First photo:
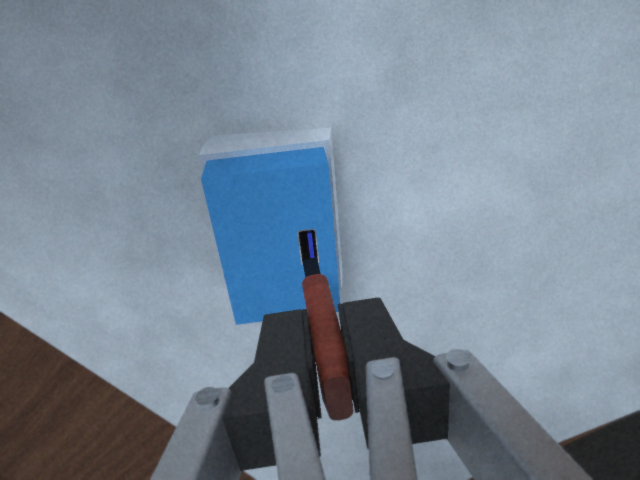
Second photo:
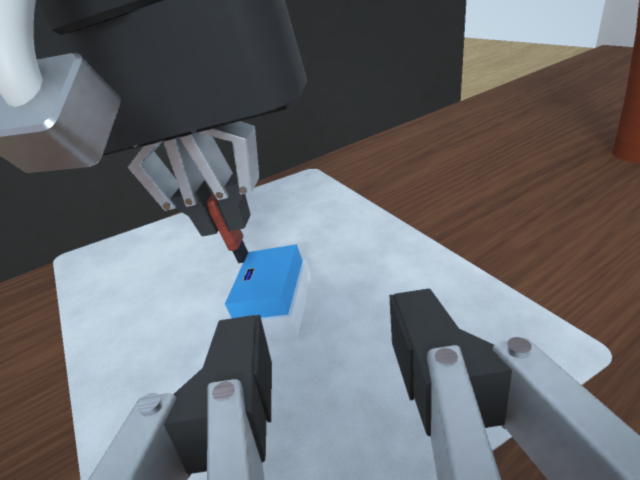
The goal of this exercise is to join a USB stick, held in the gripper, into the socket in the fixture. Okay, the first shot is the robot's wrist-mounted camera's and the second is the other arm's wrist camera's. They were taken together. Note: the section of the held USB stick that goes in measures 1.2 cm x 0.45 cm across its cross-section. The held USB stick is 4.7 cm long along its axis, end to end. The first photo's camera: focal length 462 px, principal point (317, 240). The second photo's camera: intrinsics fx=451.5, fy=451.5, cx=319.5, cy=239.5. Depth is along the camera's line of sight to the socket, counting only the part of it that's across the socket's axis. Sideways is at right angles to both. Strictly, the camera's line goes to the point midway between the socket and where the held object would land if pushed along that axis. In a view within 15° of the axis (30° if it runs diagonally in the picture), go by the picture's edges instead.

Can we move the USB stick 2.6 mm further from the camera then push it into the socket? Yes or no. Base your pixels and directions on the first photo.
No. That move goes the wrong way. Tilt the USB stick's back end 3° to the left, pivoting on its tip. Move the USB stick 2.6 mm nearer to the camera. Then push it straight in.

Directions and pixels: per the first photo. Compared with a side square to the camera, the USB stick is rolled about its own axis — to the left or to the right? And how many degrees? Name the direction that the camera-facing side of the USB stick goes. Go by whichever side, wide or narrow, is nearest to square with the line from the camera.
3° right
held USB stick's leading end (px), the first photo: (312, 274)
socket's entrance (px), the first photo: (308, 247)
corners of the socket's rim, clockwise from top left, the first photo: (298, 231), (314, 229), (318, 262), (302, 264)
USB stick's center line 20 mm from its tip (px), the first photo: (321, 317)
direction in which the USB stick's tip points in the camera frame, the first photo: [-0.14, -0.52, 0.84]
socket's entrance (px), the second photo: (248, 274)
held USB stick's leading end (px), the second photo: (243, 258)
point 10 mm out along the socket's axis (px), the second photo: (243, 262)
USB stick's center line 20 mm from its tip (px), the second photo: (231, 233)
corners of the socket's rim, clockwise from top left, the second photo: (247, 269), (254, 268), (250, 279), (242, 280)
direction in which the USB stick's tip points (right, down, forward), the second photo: [0.31, 0.82, 0.47]
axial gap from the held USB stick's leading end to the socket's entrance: 11.9 mm
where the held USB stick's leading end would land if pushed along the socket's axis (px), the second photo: (249, 272)
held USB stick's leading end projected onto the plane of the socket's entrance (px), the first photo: (309, 253)

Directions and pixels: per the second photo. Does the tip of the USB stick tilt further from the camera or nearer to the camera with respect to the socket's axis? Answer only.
nearer
